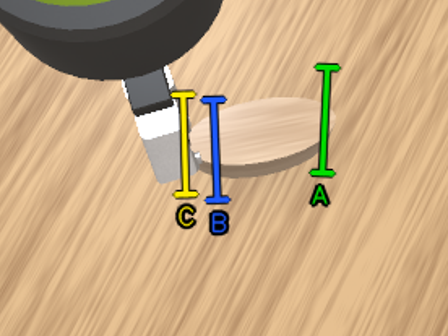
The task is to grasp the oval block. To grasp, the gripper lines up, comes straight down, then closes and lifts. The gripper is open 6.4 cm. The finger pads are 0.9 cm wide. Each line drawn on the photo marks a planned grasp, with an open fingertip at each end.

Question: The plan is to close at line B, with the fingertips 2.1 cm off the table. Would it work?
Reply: Yes.
